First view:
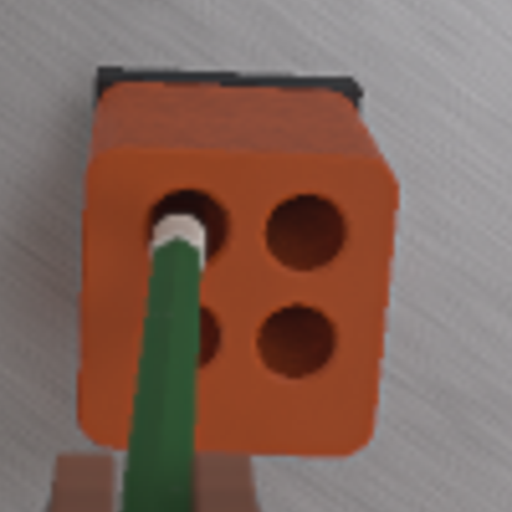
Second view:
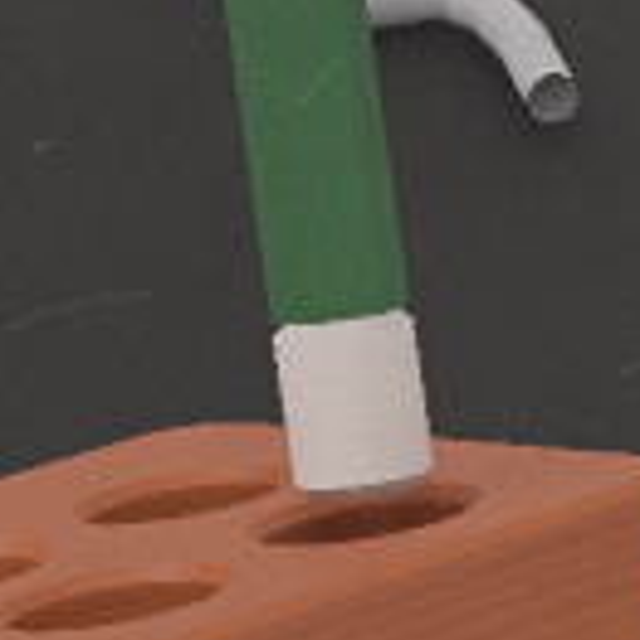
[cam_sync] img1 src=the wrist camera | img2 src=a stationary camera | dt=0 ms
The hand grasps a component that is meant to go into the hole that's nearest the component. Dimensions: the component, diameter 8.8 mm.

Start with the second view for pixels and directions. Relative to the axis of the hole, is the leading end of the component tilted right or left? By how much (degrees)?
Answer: 1 degree left

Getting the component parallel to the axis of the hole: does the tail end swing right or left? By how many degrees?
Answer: 1 degree left

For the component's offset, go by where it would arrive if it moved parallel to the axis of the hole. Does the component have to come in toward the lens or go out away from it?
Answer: in
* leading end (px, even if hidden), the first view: (179, 237)
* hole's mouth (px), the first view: (187, 229)
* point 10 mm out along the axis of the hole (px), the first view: (188, 249)
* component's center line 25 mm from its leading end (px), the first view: (174, 294)
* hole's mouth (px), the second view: (363, 513)
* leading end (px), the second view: (366, 489)
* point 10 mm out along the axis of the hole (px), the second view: (337, 361)
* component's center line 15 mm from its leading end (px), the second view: (332, 259)
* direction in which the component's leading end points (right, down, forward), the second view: [0.15, 0.98, 0.16]
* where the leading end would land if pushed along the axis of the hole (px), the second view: (369, 507)
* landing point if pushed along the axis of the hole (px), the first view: (179, 235)

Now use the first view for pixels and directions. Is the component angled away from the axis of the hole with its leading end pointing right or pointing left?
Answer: right

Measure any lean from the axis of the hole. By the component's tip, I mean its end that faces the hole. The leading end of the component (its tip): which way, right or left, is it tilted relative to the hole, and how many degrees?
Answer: Right, 3°
